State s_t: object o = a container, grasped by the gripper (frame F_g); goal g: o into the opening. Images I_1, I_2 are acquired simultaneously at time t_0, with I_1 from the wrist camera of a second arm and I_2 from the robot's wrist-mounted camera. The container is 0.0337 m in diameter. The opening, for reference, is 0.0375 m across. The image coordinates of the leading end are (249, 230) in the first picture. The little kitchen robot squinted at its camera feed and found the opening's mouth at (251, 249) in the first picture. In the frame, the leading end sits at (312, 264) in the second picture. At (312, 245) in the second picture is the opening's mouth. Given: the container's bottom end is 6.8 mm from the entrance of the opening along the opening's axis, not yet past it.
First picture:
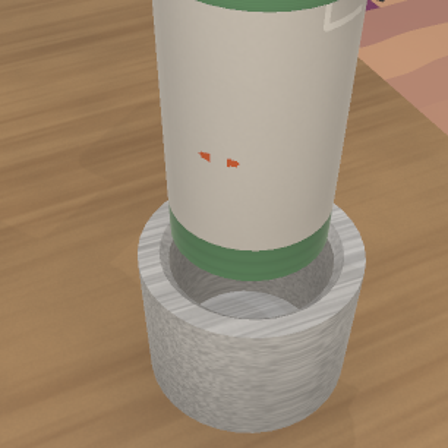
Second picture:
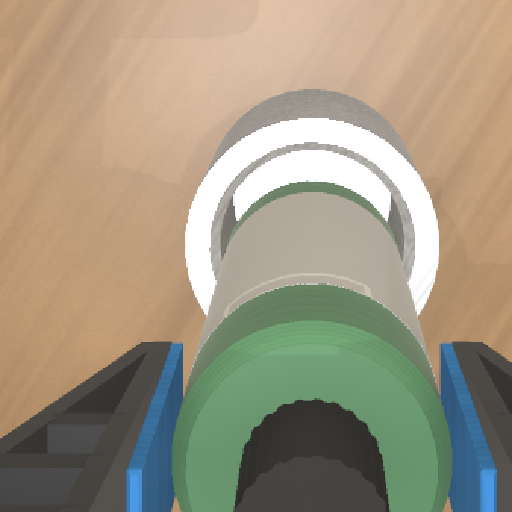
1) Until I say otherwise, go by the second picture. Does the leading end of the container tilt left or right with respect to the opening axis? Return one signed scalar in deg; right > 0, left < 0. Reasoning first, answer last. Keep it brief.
Leading end at (312, 264)
50 mm back along its center line: (311, 390)
If it were straight, that would be at (312, 390)
The difference has a component of 0.4 px left
At about 7.21 px/mm, that's 0.4 / 7.21 = 0.1 mm
Its tail end leans asin(0.1 / 50) = 0° that way
=> 0
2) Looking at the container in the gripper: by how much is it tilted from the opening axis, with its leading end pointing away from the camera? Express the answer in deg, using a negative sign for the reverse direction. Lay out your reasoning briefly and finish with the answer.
If it were straight, the container would be seen about 19° from end-on
It's seen about 19° from end-on
Its tail end leans 19 - 19 = 0°
=> 0
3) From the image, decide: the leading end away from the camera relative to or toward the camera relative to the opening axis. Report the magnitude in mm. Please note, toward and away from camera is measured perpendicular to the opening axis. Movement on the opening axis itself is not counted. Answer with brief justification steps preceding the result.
The second picture: leading end at (312, 264), opening at (312, 245)
The first picture: leading end at (249, 230), opening at (251, 249)
Let g be the gap along the axis, d the offset away from the second picture's camera, and s the offset to the right in the second picture
s ≈ 0.0 mm
In the second picture it looks 3.6 mm out along the axis: 0.31 g + 0.95 d = 3.6
In the first picture it looks 4.0 mm out along the axis: 0.72 g - 0.62 d - 0.32 s = 4.0
Solving: g = 6.9 mm, d = 1.5 mm
=> 1.5 mm away
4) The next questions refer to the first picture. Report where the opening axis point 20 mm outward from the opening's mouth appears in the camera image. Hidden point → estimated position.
(255, 177)
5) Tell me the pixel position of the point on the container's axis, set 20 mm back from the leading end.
(252, 152)
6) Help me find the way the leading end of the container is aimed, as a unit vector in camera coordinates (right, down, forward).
[-0.03, 0.61, 0.79]
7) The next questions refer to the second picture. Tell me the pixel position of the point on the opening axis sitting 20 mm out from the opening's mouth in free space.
(312, 282)
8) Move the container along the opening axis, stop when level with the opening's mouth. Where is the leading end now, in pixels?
(312, 253)
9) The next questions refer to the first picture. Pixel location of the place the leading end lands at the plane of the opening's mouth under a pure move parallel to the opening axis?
(248, 253)
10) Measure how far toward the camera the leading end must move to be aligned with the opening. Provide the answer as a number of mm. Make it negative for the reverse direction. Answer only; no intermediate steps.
-1.3
